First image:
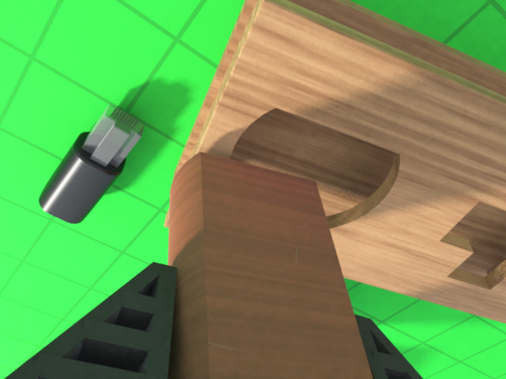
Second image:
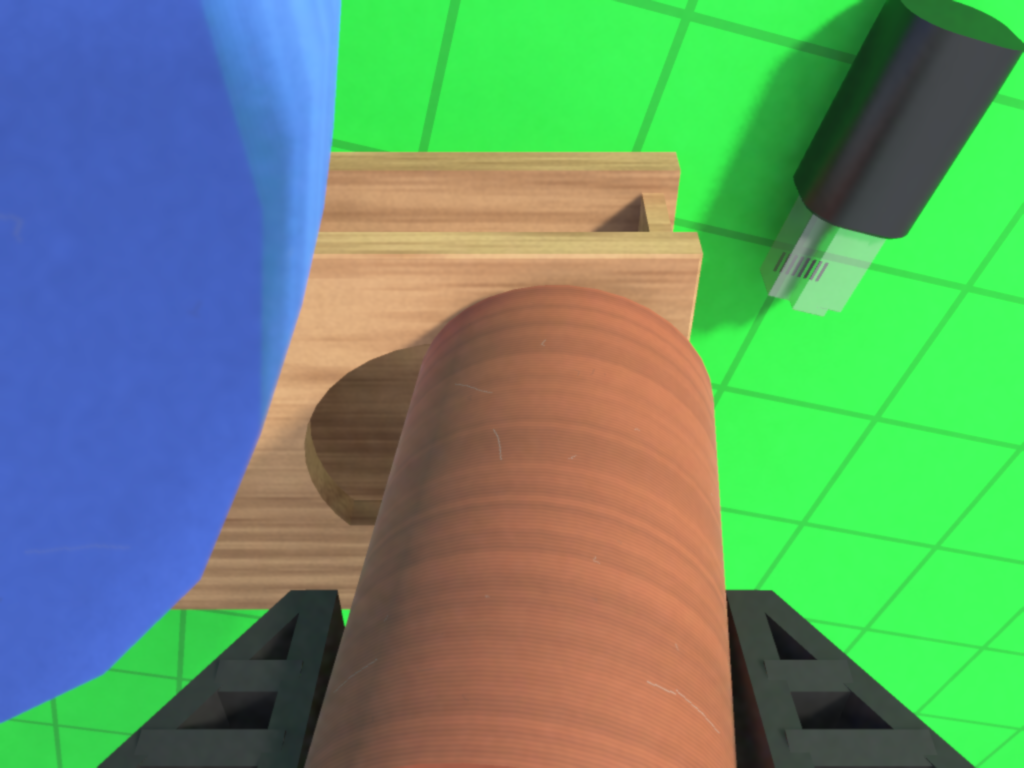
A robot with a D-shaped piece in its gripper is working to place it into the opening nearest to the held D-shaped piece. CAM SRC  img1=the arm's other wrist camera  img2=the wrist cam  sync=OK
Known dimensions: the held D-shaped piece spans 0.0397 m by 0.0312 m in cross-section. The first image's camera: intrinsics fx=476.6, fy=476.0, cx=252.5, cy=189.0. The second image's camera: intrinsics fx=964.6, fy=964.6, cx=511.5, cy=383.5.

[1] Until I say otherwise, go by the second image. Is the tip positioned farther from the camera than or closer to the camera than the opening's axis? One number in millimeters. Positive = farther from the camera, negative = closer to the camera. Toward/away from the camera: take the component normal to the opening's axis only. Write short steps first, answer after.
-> The second image: tip at (563, 406), opening at (460, 462)
The first image: tip at (243, 196), opening at (313, 172)
Let g be the gap along the axis, d the offset away from the second image's camera, and s the offset to the right in the second image
s ≈ 14.4 mm
In the second image it looks -8.3 mm out along the axis: 0.72 g + 0.69 d - 0.05 s = -8.3
In the first image it looks 3.8 mm out along the axis: 0.64 g - 0.63 d - 0.44 s = 3.8
Solving: g = 2.5 mm, d = -13.6 mm
So: -13.6
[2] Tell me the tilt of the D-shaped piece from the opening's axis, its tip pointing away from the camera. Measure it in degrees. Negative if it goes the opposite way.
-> 0
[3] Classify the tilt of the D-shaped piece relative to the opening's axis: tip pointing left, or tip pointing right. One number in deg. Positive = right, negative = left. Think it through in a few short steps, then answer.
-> Tip at (563, 406)
50 mm back along its center line: (523, 755)
If it were straight, that would be at (584, 760)
The difference has a component of 60.0 px left
At about 10.44 px/mm, that's 60.0 / 10.44 = 5.7 mm
Its tail end leans asin(5.7 / 50) = 7° that way, so its tip points right
So: 7
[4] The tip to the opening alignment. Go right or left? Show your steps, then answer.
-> Tip at (563, 406), opening at (460, 462)
Gap along the axis ≈ 2.4 mm
Pushed straight in, it lands at (562, 394)
Its miss has a component of 101.9 px right
Scale that way ≈ 7.09 px/mm
Offset = 101.9 / 7.09 = 14.4 mm
So: left
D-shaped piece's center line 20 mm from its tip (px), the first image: (251, 255)
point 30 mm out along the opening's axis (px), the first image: (326, 259)
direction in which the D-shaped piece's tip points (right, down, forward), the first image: [-0.10, -0.69, 0.71]
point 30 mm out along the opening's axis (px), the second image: (450, 639)
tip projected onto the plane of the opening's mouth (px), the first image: (244, 190)
